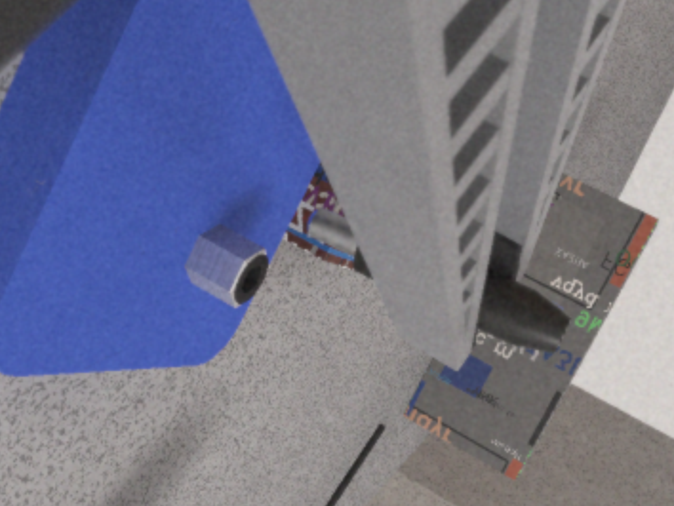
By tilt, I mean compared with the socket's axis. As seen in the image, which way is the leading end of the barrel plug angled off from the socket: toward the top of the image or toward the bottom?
bottom

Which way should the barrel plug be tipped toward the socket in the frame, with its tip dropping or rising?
rising

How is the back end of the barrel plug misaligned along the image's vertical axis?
Tilted up

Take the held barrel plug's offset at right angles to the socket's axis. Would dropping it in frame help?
Yes

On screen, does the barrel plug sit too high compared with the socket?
Yes

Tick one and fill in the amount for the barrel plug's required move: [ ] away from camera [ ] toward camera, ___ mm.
Away from camera, 11 mm

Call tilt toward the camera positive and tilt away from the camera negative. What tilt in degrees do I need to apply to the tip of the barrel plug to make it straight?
-1.6°

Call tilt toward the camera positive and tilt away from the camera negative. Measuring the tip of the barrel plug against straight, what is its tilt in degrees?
+1.6°

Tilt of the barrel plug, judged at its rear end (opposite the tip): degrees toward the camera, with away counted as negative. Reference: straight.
-1.6°
